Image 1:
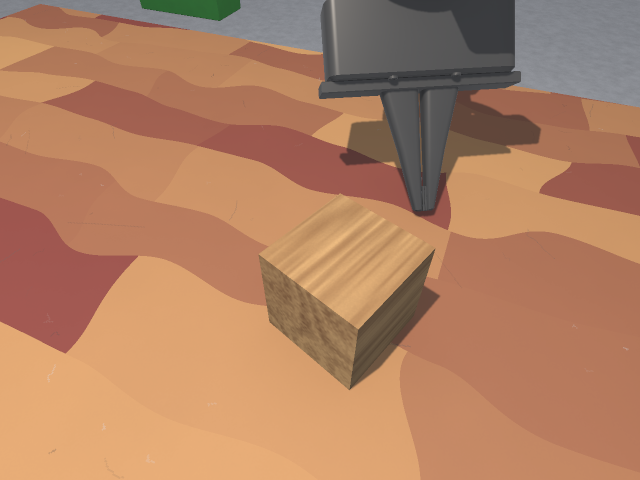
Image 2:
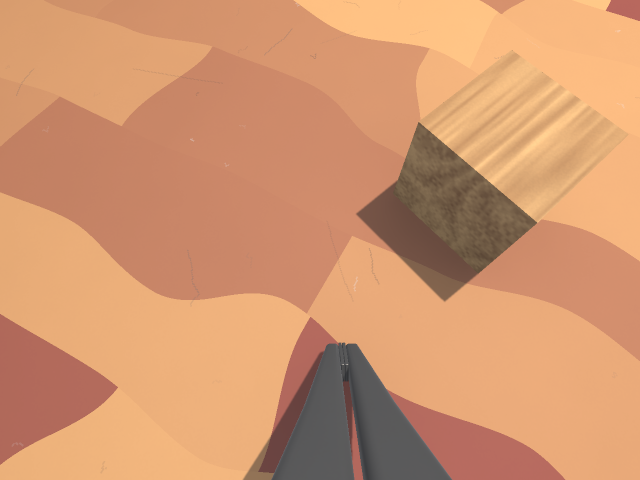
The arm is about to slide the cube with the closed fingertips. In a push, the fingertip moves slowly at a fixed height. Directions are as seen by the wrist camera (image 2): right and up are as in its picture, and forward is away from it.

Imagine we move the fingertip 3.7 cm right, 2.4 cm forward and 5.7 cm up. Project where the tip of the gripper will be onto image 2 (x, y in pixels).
(429, 196)

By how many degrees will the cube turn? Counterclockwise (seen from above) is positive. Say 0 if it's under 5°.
-15
